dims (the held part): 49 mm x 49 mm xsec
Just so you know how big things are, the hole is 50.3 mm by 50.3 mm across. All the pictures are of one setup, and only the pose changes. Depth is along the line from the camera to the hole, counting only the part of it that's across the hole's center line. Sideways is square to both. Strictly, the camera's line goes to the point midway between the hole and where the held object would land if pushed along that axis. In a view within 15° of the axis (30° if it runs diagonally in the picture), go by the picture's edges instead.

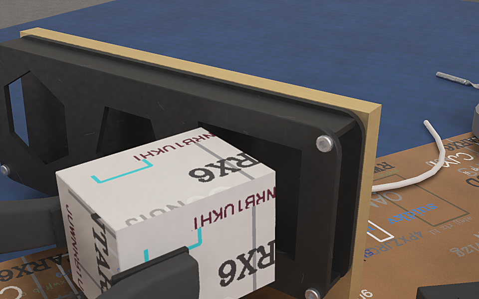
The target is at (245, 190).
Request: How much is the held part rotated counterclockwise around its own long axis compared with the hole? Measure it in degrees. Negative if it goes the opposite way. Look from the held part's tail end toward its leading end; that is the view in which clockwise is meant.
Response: 0
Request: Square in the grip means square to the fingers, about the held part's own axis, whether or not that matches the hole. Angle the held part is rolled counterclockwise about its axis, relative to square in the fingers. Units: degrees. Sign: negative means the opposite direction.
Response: 0
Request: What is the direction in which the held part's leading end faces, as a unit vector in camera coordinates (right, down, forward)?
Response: [0.81, -0.27, 0.52]

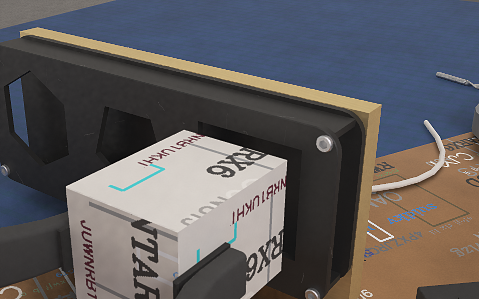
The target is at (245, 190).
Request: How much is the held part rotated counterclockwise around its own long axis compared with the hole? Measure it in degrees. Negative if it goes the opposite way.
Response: 0
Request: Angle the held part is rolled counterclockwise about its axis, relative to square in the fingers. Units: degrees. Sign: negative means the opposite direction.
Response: 0
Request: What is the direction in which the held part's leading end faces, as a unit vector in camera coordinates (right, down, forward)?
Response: [0.57, -0.33, 0.76]

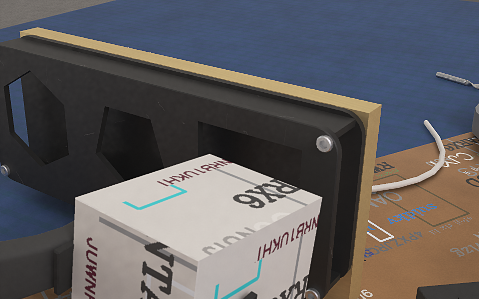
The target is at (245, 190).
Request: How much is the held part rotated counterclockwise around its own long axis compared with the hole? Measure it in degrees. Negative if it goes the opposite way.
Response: -2
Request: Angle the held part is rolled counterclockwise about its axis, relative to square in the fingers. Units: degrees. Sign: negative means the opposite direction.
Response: 7
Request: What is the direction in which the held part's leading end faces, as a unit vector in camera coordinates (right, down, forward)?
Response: [0.60, -0.20, 0.77]

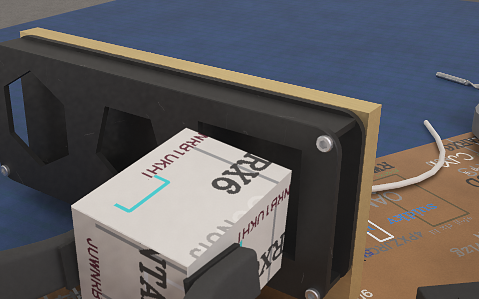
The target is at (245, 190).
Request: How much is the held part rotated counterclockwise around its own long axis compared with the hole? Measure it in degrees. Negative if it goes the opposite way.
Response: -7
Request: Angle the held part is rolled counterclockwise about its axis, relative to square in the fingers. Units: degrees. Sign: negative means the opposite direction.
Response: -16
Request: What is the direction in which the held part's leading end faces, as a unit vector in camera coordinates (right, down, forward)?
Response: [0.55, -0.44, 0.71]

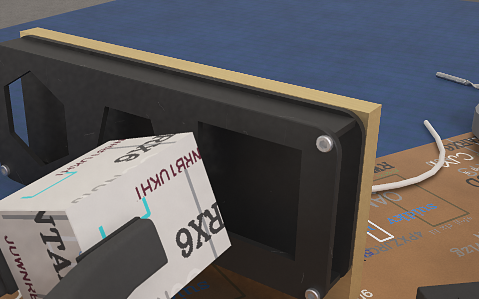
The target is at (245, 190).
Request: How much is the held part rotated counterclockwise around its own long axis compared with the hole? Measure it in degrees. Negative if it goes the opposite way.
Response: 19
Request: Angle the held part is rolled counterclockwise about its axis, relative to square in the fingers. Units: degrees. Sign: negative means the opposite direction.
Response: -1
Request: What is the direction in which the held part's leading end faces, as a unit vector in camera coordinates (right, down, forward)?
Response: [0.57, -0.40, 0.72]

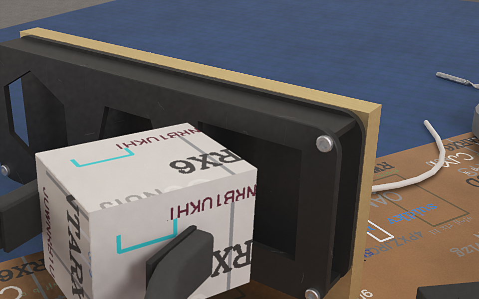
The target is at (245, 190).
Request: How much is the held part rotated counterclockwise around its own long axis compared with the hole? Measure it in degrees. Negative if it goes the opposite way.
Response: -1
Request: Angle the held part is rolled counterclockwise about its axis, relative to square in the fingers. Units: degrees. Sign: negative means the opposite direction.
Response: 0
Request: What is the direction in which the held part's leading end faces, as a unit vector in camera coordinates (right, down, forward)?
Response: [0.82, -0.20, 0.53]
